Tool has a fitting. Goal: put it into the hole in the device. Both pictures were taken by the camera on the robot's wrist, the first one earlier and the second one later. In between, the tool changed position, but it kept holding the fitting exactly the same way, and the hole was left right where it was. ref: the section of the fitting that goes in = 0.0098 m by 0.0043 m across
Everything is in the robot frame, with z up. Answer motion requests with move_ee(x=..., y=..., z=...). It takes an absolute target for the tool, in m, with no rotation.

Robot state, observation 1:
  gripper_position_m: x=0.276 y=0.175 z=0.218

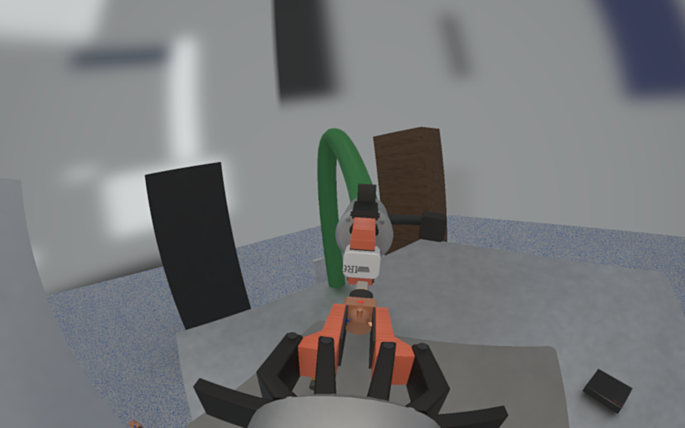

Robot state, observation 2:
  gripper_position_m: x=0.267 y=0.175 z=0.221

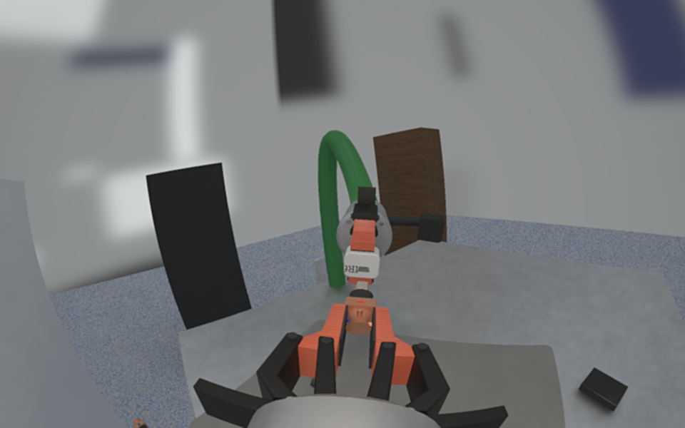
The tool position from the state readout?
x=0.267 y=0.175 z=0.221

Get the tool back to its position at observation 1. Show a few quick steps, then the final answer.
Now at x=0.267 y=0.175 z=0.221
Move by x=0.009 y=0.000 z=-0.003
x: 0.267 + 0.009 = 0.276
y: 0.175 + 0.000 = 0.175
z: 0.221 - 0.003 = 0.218
Final answer: move_ee(x=0.276, y=0.175, z=0.218)
